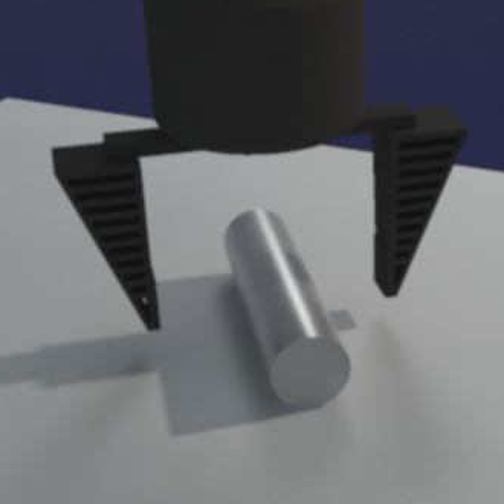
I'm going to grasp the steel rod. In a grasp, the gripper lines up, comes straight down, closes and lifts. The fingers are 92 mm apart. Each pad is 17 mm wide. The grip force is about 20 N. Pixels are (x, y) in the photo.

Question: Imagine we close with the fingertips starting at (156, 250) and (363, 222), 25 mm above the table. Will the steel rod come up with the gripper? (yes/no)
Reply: no
